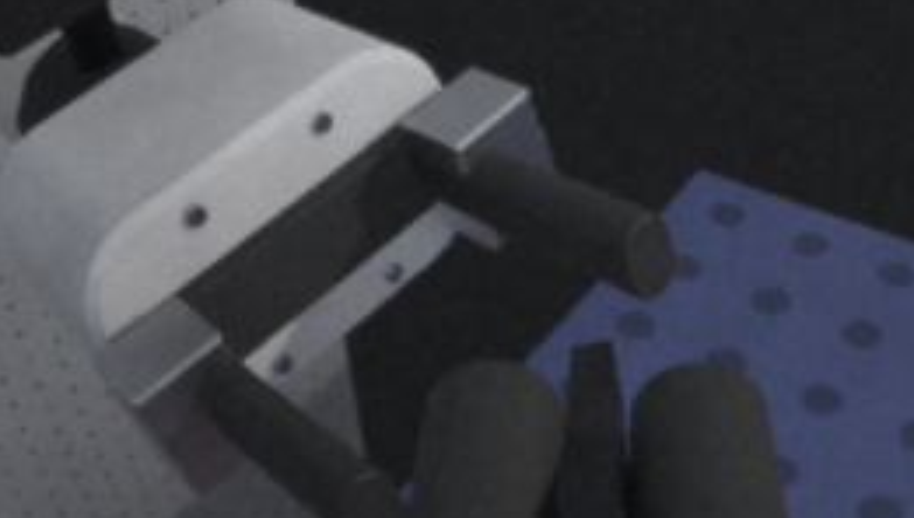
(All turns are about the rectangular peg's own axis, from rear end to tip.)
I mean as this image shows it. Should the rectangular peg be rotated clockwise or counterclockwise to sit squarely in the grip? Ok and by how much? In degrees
clockwise, 11°
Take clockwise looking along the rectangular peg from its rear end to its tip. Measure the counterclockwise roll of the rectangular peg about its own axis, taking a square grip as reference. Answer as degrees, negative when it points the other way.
11
